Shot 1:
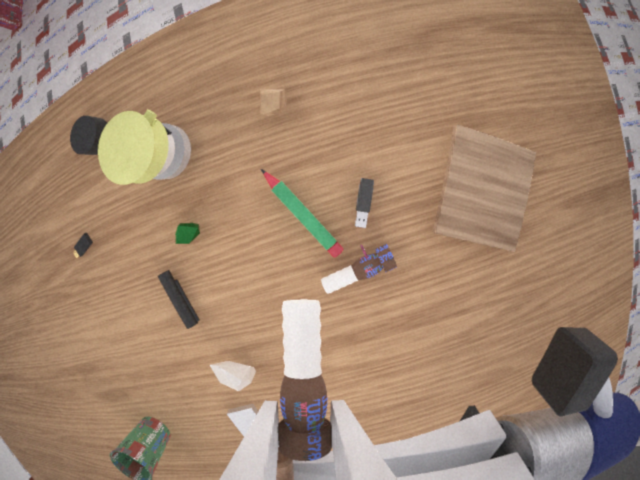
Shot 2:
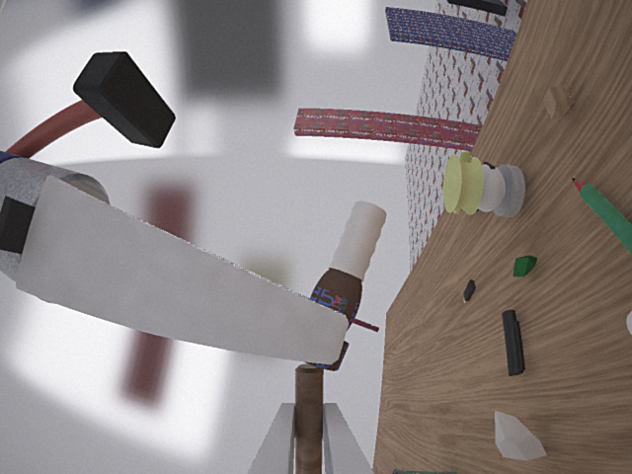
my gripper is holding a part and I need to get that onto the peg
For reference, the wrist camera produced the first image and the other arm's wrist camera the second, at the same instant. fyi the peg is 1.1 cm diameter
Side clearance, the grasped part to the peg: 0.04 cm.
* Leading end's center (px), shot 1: (305, 447)
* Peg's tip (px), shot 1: (278, 455)
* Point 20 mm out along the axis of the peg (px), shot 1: (275, 425)
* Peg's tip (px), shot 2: (309, 365)
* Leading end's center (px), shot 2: (311, 359)
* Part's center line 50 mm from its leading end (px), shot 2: (363, 229)
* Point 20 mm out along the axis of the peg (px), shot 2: (309, 315)
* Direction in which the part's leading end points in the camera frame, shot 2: [-0.38, 0.91, -0.17]
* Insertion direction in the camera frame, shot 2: [-0.01, 0.99, -0.17]
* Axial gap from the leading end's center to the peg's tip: 4.9 mm
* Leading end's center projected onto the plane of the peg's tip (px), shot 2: (311, 372)
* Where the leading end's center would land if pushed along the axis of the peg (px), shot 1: (305, 454)

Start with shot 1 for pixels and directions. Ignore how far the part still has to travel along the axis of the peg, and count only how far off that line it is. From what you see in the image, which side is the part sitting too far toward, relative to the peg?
The right

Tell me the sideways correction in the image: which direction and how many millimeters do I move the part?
Left, 10.5 mm

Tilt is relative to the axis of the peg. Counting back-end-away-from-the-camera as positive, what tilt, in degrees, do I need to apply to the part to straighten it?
-22 degrees

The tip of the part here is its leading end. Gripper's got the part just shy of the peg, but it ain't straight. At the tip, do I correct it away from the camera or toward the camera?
Away
